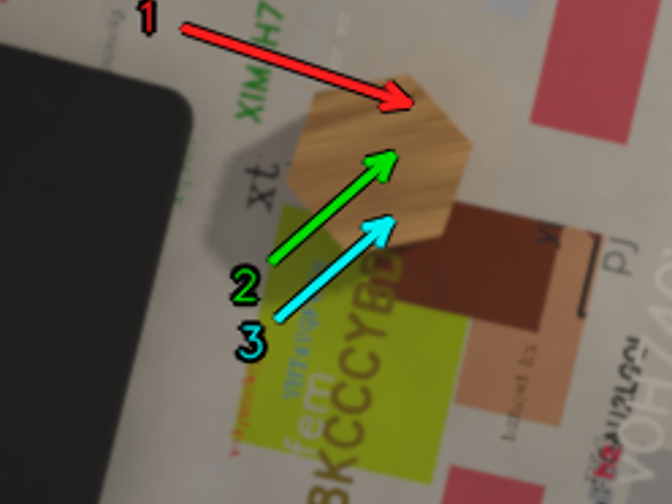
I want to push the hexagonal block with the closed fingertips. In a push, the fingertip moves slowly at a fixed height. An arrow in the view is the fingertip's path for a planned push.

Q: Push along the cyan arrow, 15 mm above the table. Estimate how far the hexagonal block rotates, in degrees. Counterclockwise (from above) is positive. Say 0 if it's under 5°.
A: 26
